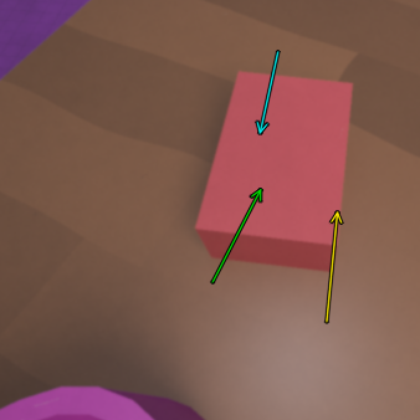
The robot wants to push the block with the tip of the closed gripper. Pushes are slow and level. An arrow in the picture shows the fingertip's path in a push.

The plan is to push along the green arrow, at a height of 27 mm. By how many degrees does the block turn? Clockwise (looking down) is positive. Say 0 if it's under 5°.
0
